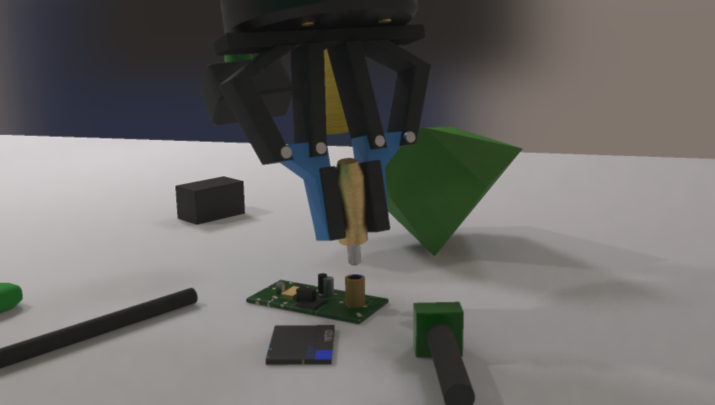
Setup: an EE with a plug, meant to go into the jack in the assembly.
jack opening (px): (354, 277)
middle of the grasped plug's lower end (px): (354, 263)
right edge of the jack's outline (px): (362, 277)
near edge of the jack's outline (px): (354, 279)
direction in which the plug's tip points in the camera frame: [0.06, 0.93, 0.37]
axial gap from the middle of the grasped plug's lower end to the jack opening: 6 mm
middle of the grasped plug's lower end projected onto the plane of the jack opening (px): (355, 277)
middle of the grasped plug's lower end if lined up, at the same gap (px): (354, 263)
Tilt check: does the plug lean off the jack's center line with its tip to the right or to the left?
right
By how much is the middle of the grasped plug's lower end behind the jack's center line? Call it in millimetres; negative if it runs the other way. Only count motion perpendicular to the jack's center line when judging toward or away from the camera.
0
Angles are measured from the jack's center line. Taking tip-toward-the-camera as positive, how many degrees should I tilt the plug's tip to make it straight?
8 degrees
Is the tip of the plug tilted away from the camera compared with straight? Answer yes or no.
yes
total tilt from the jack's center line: 8°
